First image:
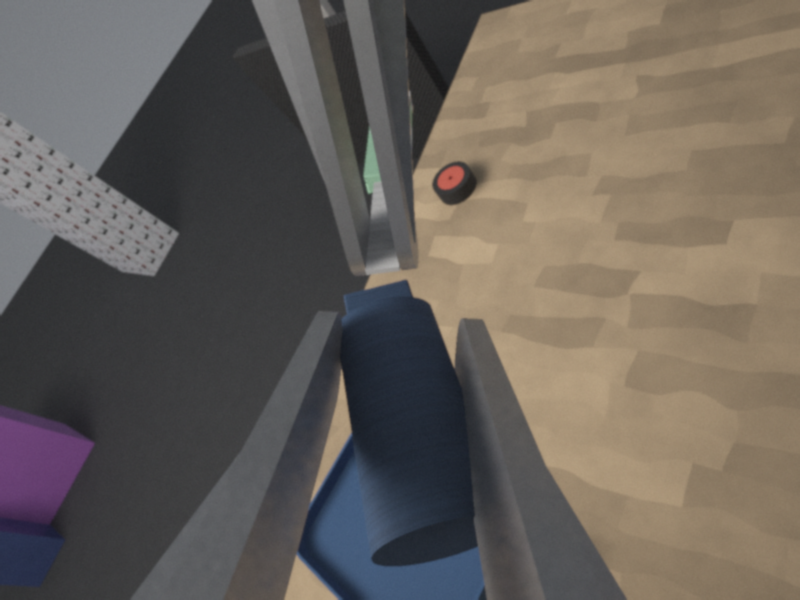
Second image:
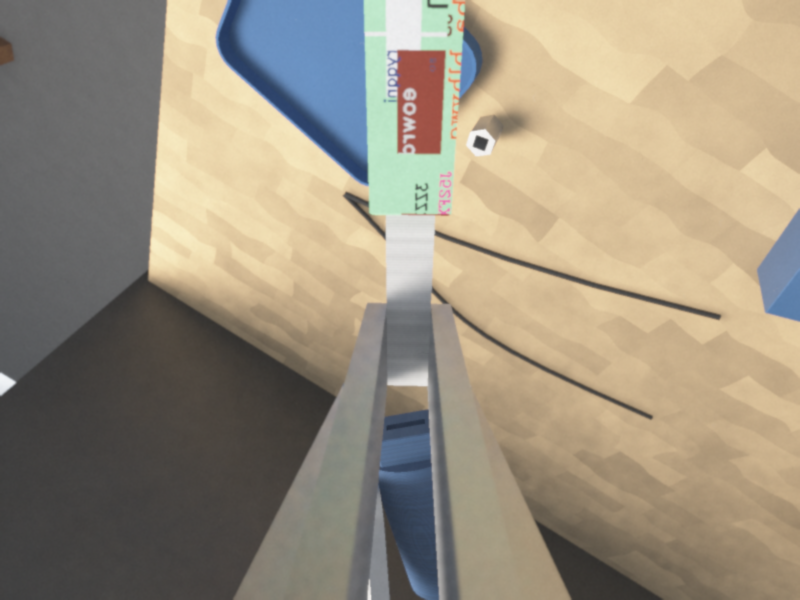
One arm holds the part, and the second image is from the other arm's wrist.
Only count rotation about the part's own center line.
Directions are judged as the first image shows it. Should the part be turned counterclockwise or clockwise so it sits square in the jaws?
clockwise
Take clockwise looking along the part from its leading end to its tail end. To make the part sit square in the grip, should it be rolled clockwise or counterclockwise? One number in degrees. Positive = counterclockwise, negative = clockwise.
11
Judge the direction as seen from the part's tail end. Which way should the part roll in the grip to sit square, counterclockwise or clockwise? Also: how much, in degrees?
clockwise, 11 degrees
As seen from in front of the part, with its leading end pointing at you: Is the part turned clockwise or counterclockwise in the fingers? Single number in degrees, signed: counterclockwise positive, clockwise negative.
-11
